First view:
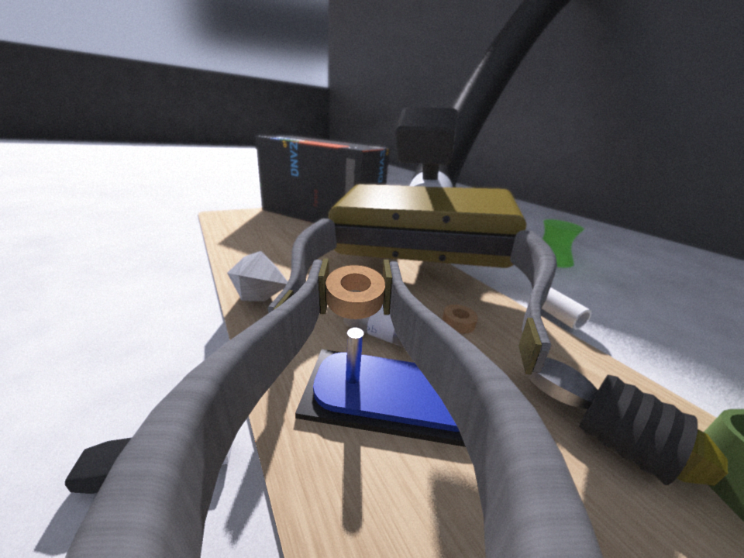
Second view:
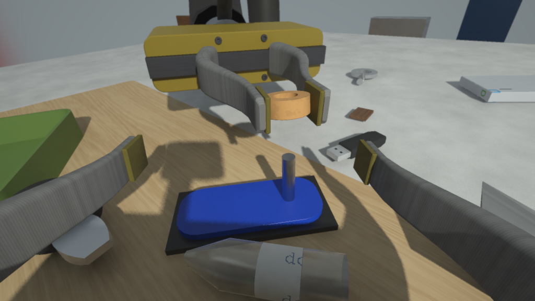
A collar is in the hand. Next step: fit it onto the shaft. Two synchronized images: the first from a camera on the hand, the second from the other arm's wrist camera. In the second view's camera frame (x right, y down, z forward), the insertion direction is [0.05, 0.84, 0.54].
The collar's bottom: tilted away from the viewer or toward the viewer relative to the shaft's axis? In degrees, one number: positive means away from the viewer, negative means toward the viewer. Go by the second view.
-9
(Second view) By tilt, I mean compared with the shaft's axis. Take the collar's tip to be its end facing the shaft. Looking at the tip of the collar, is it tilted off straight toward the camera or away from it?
Toward
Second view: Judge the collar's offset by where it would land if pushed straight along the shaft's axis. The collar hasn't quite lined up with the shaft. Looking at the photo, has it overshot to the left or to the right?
It has overshot to the left.
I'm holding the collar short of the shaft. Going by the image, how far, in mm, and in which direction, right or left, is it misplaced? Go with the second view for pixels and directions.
0.9 mm, left
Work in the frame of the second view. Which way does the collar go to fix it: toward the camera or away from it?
Toward the camera, 5.4 mm.
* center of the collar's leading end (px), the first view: (354, 299)
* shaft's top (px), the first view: (355, 333)
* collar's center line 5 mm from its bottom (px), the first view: (355, 289)
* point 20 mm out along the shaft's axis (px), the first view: (357, 293)
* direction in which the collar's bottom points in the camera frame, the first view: [-0.08, 0.80, 0.60]
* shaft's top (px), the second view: (288, 156)
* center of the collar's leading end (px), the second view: (286, 113)
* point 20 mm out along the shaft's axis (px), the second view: (288, 119)
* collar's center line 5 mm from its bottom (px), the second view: (285, 102)
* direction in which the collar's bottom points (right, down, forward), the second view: [0.09, 0.91, 0.40]
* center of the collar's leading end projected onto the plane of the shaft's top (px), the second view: (286, 150)
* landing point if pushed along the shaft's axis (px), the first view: (352, 341)
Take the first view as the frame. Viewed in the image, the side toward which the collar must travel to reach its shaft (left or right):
Right
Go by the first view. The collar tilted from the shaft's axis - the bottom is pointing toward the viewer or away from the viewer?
away
